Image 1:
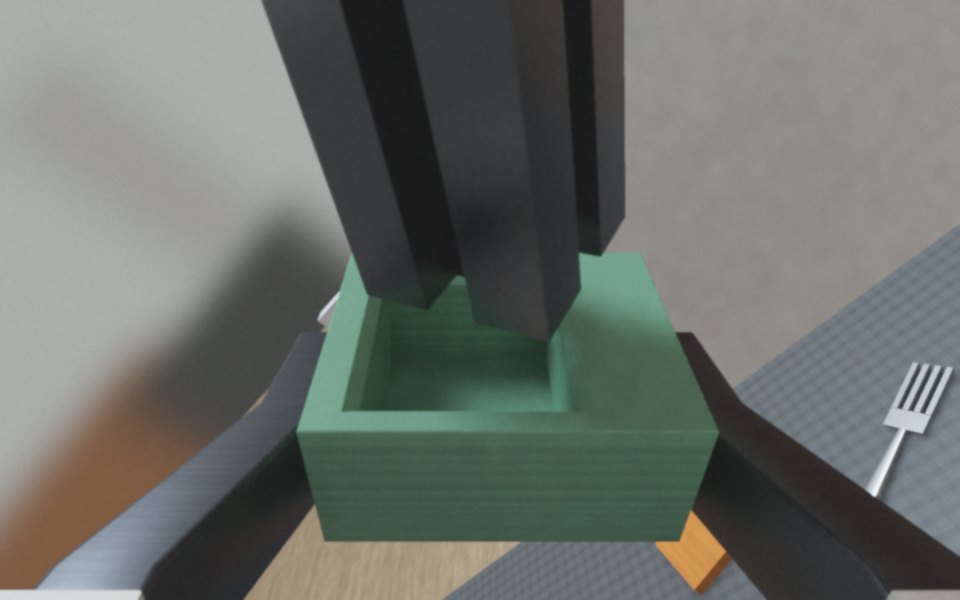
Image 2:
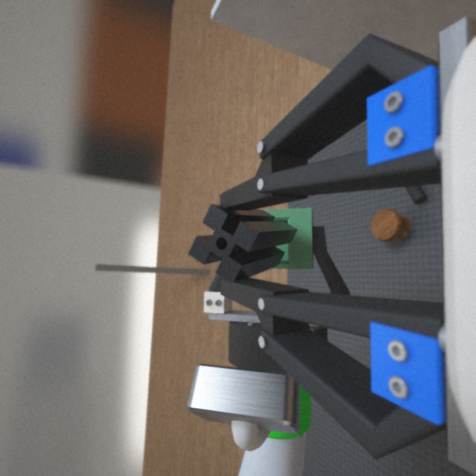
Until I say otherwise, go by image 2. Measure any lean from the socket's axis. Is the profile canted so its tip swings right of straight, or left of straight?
Right
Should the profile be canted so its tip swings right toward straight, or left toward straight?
Left
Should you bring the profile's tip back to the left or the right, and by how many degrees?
The left, 10°
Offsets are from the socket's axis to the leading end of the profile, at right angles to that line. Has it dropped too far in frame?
No
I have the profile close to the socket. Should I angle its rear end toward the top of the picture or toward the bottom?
Top
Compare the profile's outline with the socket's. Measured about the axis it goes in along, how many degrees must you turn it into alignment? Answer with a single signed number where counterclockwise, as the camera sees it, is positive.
+30 degrees
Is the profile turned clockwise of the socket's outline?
Yes.
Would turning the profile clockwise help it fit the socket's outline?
No.
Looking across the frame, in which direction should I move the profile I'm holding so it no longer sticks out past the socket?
To the left.
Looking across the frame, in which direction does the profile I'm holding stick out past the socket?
To the right.
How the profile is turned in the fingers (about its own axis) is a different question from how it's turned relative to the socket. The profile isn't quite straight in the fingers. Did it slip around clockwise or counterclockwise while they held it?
It slipped around clockwise, 30 degrees.
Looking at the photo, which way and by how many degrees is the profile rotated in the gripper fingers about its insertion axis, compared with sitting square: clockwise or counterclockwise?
clockwise, 30°
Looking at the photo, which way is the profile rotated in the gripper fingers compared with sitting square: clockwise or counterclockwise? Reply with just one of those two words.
clockwise
